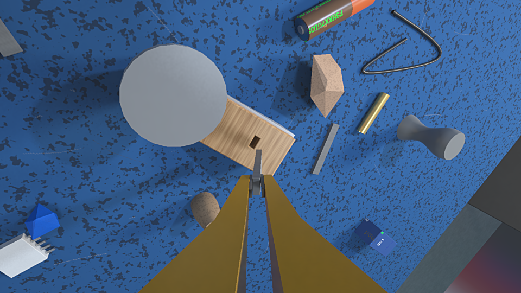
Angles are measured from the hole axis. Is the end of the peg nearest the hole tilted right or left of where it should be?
right
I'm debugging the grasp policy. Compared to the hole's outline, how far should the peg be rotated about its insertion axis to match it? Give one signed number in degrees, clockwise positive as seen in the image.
32°
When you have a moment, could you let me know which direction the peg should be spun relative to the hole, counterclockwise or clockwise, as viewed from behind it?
Clockwise
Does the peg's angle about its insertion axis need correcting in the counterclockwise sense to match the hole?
No.
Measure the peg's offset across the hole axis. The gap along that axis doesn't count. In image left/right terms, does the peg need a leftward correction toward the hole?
Yes
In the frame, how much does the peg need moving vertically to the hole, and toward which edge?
5.0 mm, toward the top edge
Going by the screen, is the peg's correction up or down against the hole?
The correction is up on the screen.
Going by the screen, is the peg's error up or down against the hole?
The error is down on the screen.
